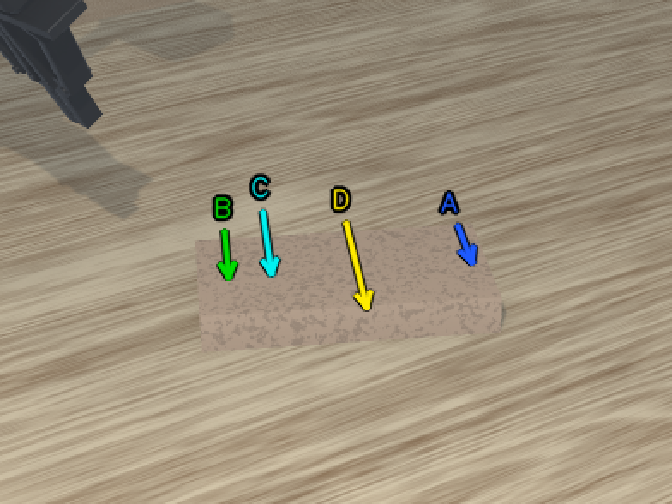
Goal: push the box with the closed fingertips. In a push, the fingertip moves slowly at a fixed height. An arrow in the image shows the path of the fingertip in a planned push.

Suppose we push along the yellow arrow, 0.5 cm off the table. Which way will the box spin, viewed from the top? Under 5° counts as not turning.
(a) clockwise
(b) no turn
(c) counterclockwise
a
